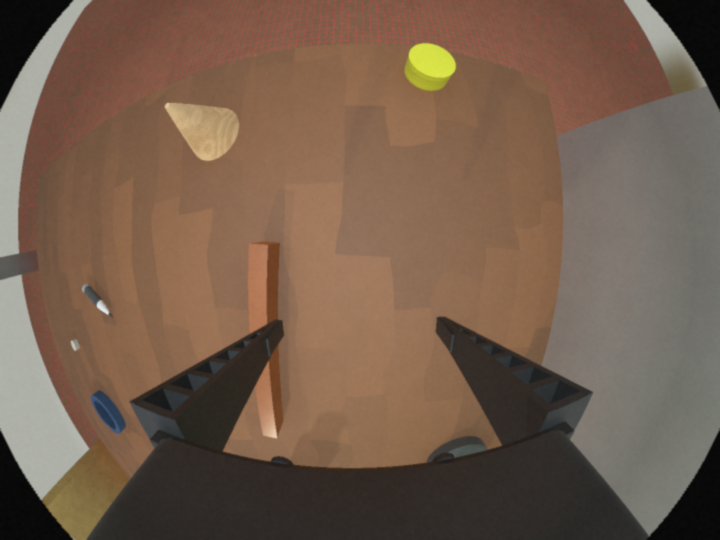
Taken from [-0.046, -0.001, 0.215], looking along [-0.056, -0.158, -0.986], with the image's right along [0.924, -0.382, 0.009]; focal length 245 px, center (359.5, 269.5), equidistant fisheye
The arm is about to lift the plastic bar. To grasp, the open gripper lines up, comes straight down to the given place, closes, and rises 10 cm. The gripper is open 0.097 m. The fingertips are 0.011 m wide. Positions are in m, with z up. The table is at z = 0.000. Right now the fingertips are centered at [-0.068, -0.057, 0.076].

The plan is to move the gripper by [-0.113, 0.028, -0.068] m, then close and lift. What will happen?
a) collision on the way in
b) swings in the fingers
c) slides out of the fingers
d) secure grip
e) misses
d

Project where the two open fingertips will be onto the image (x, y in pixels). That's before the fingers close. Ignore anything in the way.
[202, 311] and [286, 314]
